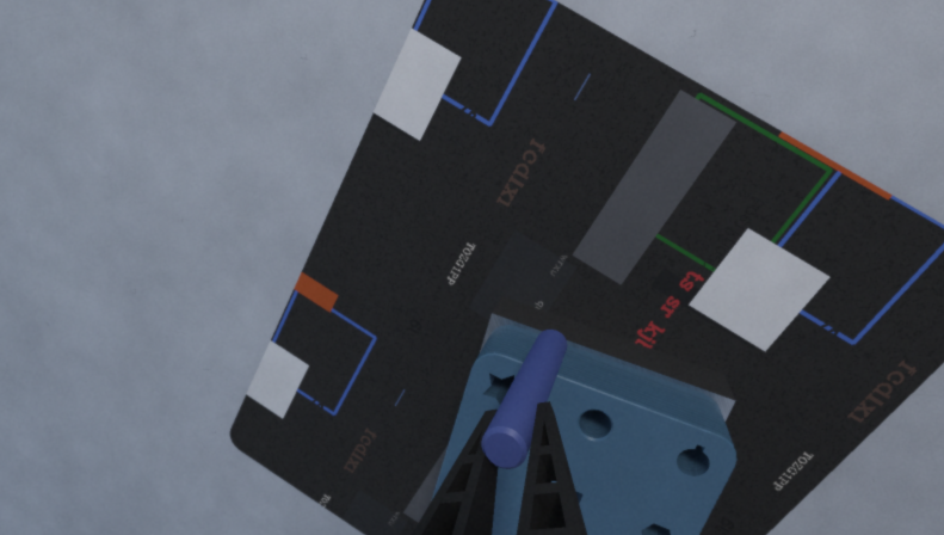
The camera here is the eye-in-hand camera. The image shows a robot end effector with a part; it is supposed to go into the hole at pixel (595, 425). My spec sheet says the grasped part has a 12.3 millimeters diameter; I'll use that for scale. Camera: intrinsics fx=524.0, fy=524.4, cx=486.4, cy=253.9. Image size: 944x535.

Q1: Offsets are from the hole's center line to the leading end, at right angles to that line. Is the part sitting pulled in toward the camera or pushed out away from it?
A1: Pulled in toward the camera, 37.7 mm.
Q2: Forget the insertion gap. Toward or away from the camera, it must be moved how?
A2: Away from the camera
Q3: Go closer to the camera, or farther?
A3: Farther.
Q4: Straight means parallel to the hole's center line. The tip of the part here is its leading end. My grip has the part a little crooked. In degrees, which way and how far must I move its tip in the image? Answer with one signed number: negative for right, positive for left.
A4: 3.7°
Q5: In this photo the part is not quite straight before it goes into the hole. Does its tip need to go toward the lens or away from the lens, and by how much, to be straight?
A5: Toward the lens, 1.6°
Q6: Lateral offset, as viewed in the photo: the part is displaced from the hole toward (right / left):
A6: Left
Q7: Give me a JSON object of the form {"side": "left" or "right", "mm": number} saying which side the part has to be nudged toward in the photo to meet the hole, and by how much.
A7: {"side": "right", "mm": 21.6}
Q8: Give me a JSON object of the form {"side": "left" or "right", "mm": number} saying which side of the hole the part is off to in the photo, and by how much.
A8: {"side": "left", "mm": 21.6}
